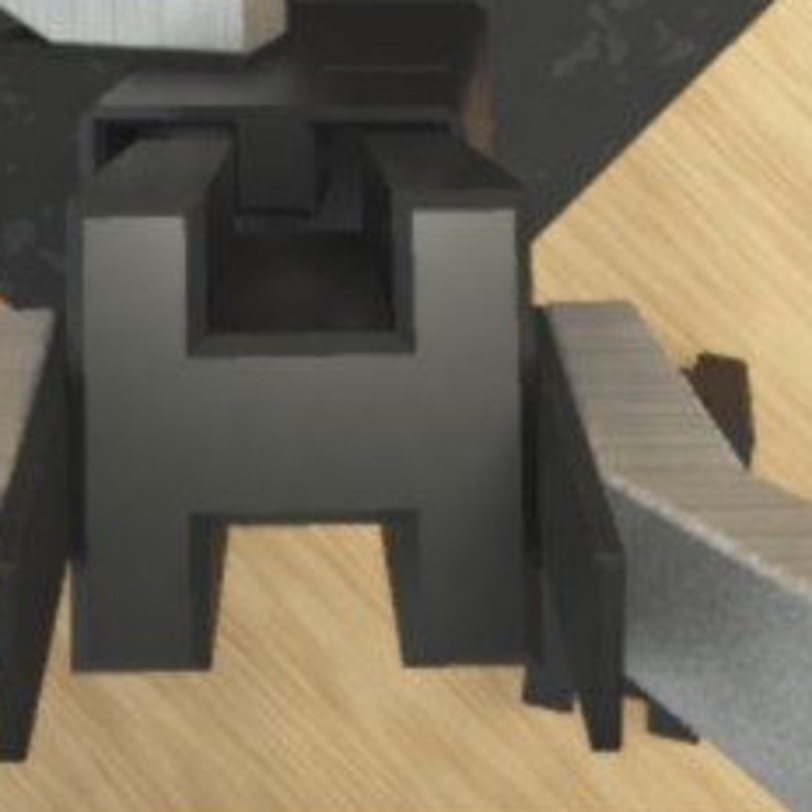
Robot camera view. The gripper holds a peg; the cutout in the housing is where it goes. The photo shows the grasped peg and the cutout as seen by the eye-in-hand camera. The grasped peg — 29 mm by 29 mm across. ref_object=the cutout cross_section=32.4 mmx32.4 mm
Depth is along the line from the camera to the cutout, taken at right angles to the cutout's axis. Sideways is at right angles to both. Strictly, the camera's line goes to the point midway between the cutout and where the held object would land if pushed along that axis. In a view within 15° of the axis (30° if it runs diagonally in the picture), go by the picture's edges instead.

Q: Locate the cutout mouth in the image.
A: (275, 295)

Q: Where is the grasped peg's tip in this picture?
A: (300, 294)

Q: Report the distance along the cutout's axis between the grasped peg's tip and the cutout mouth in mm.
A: 6 mm

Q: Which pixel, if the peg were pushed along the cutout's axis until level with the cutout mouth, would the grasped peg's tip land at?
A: (309, 271)

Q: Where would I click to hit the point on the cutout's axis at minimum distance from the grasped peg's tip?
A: (265, 318)

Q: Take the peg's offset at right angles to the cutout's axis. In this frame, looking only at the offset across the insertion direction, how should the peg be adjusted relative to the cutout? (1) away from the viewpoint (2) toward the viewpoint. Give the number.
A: 1

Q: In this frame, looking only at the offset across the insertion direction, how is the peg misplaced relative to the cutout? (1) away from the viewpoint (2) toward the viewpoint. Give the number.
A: 2

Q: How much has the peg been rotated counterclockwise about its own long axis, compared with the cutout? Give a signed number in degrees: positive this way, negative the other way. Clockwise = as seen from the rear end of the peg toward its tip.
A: 0

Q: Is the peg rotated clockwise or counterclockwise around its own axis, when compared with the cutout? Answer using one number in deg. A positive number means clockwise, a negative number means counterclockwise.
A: 0

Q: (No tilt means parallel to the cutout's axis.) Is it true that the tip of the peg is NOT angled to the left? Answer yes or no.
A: no

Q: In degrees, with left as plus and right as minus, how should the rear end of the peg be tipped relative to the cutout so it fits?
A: +3°

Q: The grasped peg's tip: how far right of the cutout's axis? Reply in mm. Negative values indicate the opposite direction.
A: +2

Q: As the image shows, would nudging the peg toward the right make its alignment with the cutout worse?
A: Yes

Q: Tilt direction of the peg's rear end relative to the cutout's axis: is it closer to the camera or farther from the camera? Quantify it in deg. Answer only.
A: 15° closer

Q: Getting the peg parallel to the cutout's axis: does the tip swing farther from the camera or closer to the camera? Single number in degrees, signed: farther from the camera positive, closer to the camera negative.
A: -15
